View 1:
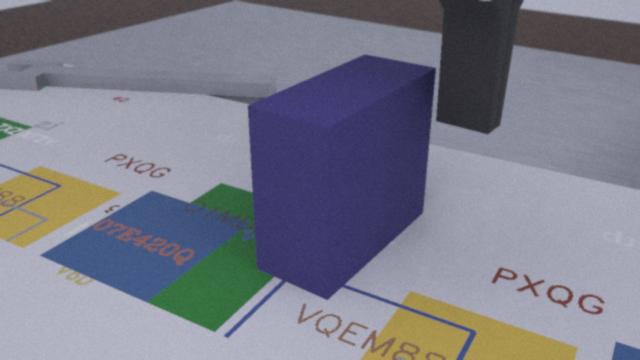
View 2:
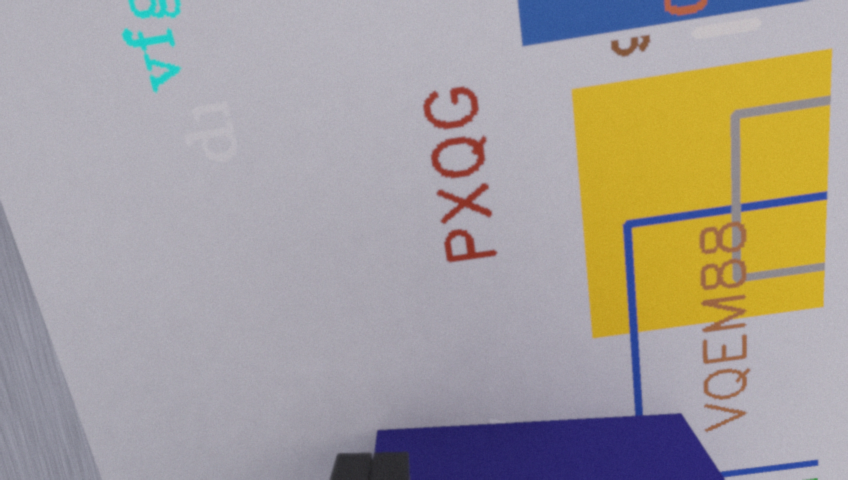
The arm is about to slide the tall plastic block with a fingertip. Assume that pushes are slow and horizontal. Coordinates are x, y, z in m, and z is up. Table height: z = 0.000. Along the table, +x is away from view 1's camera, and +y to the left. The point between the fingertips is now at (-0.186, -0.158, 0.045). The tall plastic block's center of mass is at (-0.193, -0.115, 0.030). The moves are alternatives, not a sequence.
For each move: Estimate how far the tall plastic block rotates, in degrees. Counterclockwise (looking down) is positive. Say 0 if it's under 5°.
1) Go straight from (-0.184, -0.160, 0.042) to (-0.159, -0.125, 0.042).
42
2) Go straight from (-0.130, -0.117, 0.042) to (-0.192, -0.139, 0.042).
-41
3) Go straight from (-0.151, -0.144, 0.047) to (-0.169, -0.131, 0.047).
0
